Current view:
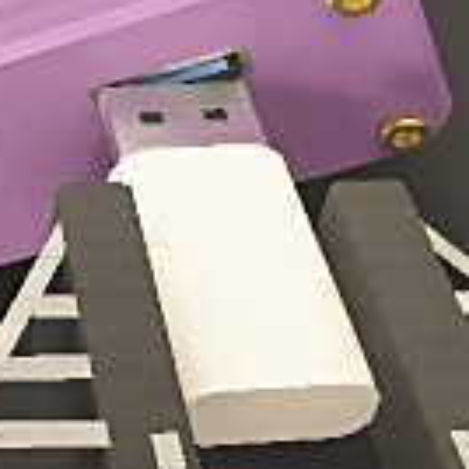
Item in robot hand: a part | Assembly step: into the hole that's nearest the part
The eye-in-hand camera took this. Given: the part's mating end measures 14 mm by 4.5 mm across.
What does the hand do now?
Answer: Tilt the part's tail end 4 degrees left, pivoting on its leading end. Roll it 26 degrees counterclockwise, as seen from its tail end. Shift the part 0.8 mm right and 0.7 mm to the near side. Then slide it straight in.
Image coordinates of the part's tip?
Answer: (168, 98)
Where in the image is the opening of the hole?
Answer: (173, 87)
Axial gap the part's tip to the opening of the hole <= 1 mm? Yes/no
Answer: yes
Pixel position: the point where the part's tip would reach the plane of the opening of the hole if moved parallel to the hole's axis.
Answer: (167, 93)
